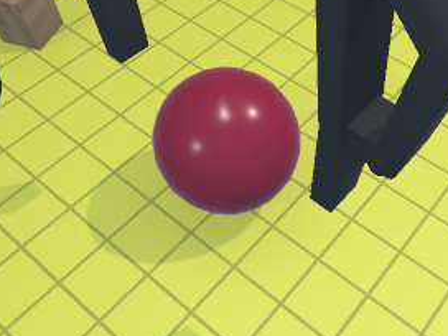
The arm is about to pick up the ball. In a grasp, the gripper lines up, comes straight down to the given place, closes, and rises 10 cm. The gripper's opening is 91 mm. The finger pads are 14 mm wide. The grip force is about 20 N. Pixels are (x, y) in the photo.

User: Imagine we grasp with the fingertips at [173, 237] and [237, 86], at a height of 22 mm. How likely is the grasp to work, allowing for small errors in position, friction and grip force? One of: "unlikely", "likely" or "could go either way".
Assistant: likely
